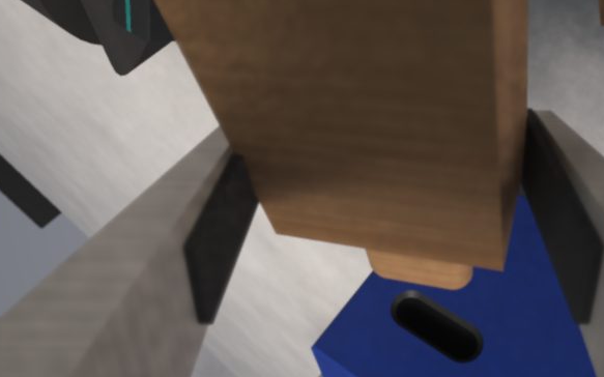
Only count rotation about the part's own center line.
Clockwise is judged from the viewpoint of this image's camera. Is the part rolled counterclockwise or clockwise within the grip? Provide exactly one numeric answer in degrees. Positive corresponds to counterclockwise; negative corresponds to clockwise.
-16
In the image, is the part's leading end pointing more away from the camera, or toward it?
Away
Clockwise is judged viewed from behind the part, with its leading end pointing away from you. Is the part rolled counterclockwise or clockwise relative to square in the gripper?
Clockwise
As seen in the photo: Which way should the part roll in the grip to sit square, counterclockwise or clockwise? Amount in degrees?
Counterclockwise, 16 degrees
